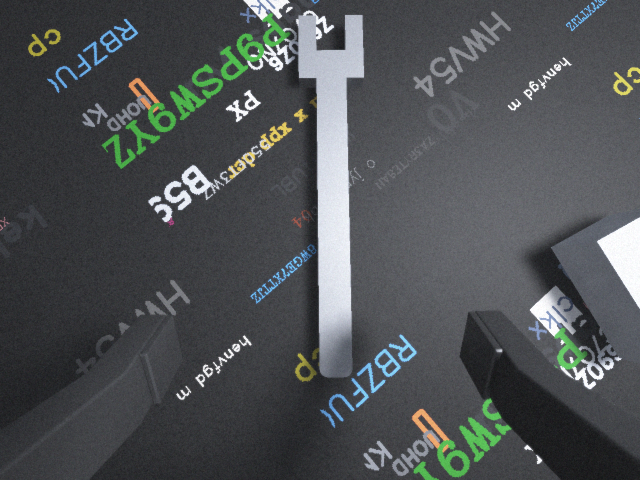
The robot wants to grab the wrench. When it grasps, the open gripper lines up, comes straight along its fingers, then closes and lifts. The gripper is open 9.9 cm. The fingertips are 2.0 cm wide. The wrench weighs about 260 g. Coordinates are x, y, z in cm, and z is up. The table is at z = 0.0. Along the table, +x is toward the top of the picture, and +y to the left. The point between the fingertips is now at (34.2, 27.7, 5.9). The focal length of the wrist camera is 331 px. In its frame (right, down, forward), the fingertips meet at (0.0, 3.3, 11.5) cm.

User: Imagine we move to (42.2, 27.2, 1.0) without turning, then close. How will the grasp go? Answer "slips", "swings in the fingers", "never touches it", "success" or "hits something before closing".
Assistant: success

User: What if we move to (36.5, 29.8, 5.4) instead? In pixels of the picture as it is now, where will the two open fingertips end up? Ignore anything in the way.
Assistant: (131, 272) and (398, 269)

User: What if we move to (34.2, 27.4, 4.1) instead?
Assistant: (204, 329) and (450, 326)
